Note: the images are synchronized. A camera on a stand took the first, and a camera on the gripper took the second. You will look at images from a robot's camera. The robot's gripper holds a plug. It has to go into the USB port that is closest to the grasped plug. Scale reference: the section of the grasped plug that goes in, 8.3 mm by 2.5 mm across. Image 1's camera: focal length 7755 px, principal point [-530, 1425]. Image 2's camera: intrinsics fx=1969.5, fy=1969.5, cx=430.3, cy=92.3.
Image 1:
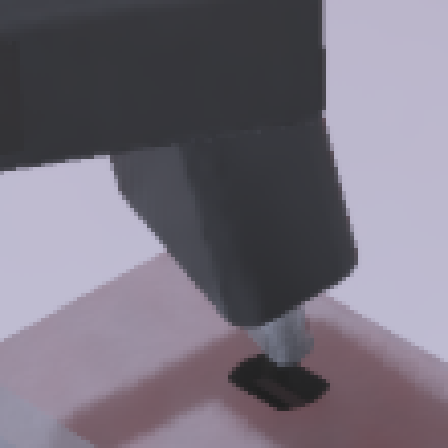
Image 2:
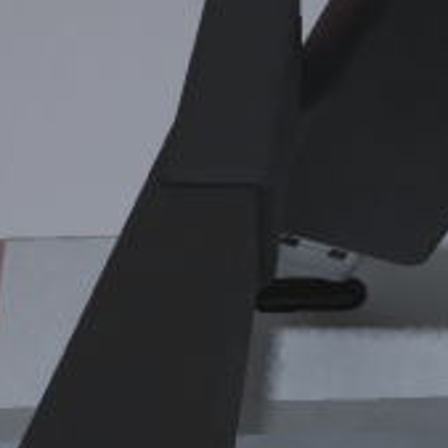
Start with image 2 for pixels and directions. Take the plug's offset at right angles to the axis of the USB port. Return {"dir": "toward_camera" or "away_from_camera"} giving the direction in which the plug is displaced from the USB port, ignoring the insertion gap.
{"dir": "away_from_camera"}
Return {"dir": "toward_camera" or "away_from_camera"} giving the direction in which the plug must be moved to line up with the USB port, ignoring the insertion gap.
{"dir": "toward_camera"}
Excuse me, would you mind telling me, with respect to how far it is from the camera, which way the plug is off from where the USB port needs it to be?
Too far from the camera
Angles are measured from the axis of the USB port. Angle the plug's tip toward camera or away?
toward
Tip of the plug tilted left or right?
Left
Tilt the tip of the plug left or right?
Right
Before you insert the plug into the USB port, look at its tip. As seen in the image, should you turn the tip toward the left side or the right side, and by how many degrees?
The right side, 24 degrees
